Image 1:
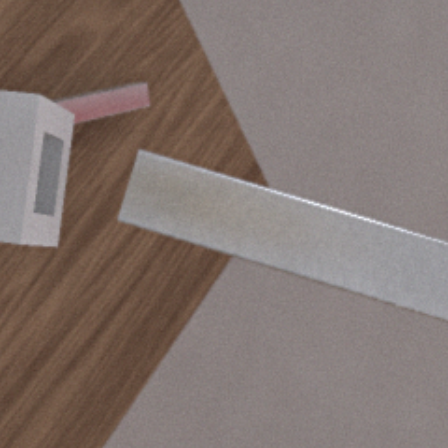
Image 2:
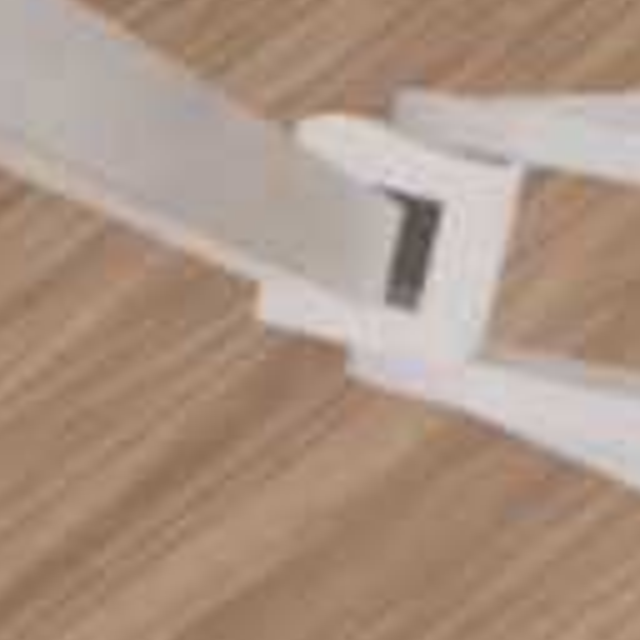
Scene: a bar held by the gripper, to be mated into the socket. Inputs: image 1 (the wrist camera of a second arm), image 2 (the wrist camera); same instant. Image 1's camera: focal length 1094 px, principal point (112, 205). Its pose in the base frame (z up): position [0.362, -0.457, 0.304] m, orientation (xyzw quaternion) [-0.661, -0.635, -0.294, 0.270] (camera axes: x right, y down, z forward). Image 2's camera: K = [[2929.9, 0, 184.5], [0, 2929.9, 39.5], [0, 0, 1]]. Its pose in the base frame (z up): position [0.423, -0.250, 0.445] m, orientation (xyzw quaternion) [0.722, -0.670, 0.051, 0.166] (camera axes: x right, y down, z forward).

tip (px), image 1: (130, 185)
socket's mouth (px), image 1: (49, 175)
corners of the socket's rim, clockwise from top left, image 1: (44, 131), (63, 140), (54, 216), (33, 212)
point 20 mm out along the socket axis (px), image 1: (193, 192)
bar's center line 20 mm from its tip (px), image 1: (271, 228)
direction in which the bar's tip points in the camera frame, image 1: [-0.95, -0.29, 0.07]
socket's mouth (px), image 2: (375, 244)
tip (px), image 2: (339, 247)
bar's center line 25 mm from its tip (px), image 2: (262, 206)
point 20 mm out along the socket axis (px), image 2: (340, 258)
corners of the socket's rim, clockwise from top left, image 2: (333, 173), (445, 201), (418, 314), (307, 285)
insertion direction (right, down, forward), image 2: [0.22, 0.00, 0.98]
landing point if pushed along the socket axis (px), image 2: (358, 239)
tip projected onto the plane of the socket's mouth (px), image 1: (52, 176)

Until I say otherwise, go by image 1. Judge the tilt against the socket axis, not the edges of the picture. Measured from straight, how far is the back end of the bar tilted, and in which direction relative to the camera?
7°, away from the camera

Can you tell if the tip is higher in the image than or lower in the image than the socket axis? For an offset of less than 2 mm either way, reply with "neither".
neither

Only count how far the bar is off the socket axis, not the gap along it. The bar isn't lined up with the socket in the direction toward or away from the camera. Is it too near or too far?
Too far

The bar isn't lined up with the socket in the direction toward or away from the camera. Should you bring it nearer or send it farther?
Nearer

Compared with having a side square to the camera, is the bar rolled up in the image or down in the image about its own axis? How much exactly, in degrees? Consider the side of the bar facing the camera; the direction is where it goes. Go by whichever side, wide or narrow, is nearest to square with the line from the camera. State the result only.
1° down
